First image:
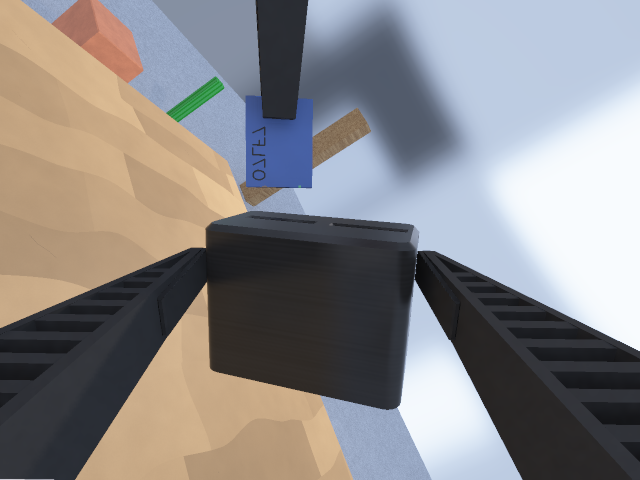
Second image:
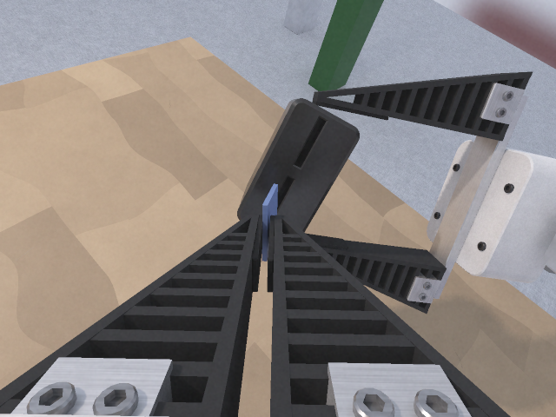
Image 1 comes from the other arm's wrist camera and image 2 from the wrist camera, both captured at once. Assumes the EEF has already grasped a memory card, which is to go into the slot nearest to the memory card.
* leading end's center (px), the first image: x=279, y=187
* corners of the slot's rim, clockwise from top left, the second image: x=287, y=176, x=294, y=180, x=271, y=221, x=264, y=218
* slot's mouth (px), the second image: x=279, y=199
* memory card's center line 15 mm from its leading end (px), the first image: x=279, y=146
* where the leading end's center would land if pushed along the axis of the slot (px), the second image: x=275, y=200
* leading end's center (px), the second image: x=275, y=207
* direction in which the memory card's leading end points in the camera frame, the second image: [0.12, -0.32, 0.94]
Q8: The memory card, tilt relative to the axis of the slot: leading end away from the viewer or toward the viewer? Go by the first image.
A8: toward
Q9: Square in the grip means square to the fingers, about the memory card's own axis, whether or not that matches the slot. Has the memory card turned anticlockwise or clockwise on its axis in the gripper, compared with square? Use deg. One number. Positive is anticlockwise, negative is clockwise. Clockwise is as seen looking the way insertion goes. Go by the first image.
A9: 0
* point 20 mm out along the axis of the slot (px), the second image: x=279, y=212
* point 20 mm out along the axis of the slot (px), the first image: x=281, y=164
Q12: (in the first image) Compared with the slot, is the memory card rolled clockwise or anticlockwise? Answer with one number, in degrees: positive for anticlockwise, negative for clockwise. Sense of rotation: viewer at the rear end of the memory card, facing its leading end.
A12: +26
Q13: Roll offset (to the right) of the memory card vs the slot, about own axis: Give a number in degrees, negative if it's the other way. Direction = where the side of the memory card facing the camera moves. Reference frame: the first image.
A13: +26
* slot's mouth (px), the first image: x=281, y=219
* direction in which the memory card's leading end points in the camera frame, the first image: [-0.01, 0.99, 0.11]
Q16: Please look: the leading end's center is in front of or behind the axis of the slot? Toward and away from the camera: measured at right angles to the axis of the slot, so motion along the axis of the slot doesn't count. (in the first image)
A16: behind
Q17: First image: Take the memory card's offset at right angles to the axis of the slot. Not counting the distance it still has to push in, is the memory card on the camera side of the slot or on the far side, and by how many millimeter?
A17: On the far side, 2.0 mm.
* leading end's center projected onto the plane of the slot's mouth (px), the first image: x=279, y=218
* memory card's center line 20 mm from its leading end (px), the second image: x=269, y=222
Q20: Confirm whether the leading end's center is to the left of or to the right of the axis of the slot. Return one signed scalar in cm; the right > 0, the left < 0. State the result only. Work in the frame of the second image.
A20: -0.20
